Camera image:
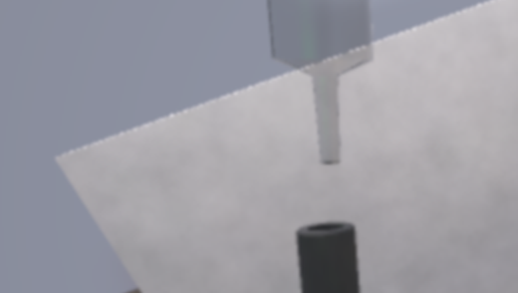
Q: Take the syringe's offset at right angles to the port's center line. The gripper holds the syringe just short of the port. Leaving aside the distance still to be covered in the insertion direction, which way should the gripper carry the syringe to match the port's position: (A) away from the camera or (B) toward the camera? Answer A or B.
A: B
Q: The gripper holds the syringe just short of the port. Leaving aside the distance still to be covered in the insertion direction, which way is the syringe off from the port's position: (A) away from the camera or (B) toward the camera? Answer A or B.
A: A
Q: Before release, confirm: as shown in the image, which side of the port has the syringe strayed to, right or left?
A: Right
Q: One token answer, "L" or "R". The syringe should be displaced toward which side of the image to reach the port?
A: L
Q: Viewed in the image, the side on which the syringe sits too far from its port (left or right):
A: Right
